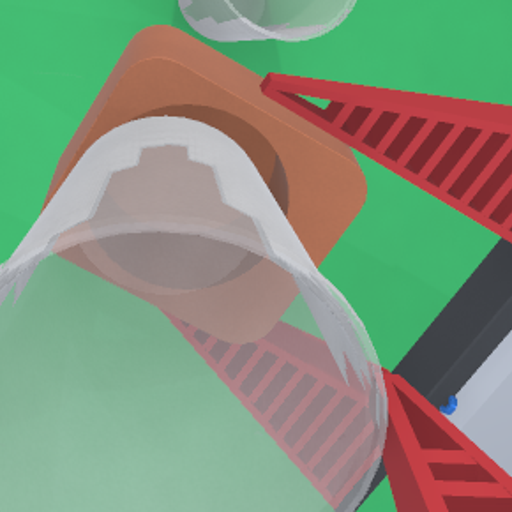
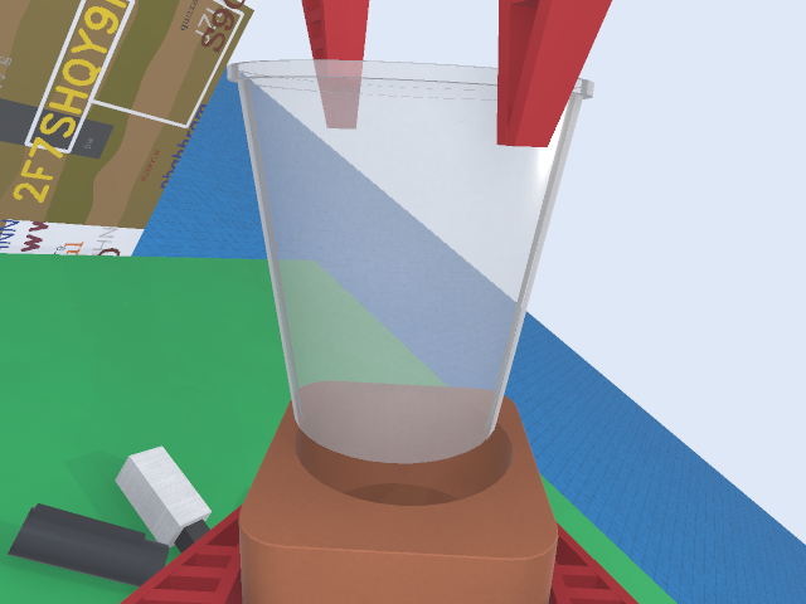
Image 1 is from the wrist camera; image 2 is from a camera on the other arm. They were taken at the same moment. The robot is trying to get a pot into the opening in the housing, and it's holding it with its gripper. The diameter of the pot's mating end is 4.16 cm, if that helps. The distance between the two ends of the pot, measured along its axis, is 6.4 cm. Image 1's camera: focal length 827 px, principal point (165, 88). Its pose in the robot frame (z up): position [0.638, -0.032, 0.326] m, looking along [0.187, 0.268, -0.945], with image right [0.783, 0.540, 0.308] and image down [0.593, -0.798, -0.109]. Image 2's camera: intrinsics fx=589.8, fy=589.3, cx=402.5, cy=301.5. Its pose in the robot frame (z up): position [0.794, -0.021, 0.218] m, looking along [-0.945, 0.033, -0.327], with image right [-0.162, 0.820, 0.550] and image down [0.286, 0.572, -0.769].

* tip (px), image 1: (165, 209)
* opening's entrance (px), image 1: (186, 200)
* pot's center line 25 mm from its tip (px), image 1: (163, 273)
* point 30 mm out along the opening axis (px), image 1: (187, 275)
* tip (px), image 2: (395, 407)
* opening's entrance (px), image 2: (403, 438)
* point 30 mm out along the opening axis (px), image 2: (411, 297)
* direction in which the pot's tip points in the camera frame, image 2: [-0.05, 0.95, 0.30]
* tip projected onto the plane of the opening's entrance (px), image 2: (394, 428)
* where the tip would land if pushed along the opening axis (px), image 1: (165, 199)
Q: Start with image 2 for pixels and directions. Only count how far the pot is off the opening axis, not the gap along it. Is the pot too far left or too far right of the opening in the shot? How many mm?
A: Left, 2.0 mm
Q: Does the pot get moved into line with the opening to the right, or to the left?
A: right
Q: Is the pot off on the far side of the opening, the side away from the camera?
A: Yes
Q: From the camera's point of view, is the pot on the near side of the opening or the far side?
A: The far side.
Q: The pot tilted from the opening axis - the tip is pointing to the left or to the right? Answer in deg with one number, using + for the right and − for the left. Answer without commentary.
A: 0
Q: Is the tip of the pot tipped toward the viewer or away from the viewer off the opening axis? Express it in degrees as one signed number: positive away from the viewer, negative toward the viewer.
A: 0
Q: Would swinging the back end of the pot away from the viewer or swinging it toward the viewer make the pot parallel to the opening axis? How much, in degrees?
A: 0°
